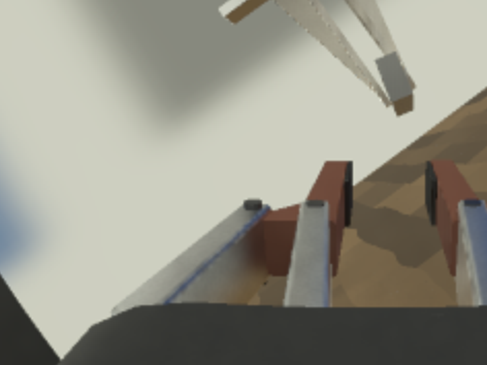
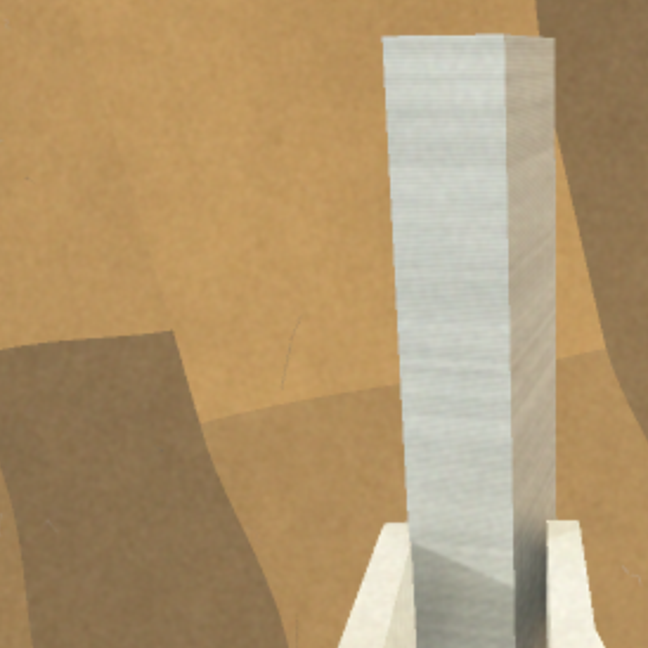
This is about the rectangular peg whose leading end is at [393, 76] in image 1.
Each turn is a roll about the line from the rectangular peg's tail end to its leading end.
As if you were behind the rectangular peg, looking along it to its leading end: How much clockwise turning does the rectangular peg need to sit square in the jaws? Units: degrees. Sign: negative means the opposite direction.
13

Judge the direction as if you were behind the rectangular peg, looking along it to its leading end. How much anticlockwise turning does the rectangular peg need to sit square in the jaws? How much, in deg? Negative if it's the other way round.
-13

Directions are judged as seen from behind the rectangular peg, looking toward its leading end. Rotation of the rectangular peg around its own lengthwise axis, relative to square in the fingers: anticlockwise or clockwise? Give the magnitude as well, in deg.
Anticlockwise, 13°

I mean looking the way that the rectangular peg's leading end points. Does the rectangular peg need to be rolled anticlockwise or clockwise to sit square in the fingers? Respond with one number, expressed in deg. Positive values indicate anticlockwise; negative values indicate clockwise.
-13
